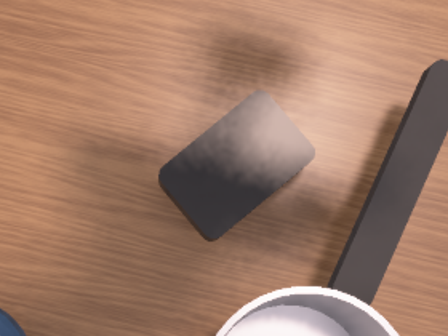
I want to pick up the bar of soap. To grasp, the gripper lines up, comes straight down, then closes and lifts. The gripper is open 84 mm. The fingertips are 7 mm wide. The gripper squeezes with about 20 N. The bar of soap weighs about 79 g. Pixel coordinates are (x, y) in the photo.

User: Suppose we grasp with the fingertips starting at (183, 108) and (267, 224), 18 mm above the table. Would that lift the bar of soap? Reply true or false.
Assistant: true
